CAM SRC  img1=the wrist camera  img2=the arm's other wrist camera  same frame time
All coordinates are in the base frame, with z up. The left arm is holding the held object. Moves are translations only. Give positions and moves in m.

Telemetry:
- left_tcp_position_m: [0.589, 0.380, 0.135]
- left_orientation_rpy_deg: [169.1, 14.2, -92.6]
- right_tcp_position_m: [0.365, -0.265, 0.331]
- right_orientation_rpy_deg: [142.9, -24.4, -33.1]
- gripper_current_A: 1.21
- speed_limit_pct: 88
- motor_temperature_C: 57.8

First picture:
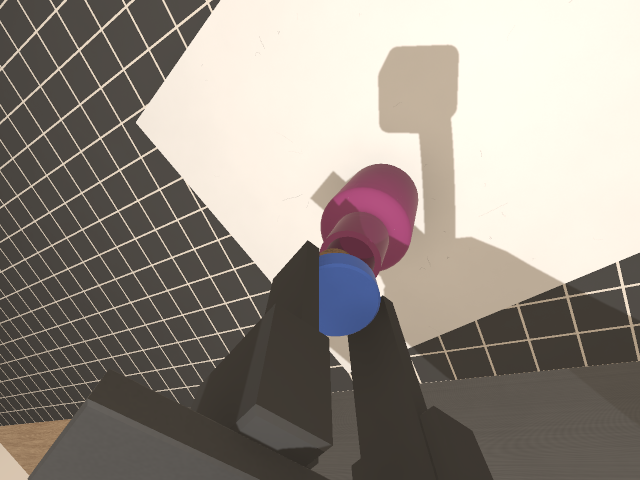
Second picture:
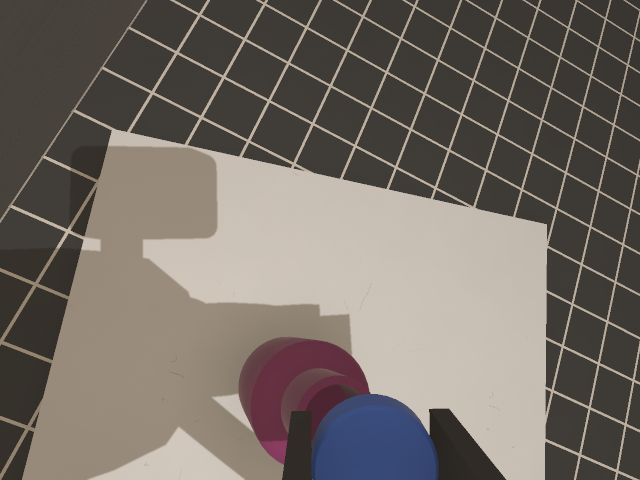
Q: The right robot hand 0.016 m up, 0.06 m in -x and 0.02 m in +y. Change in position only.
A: [-0.060, 0.020, 0.016]
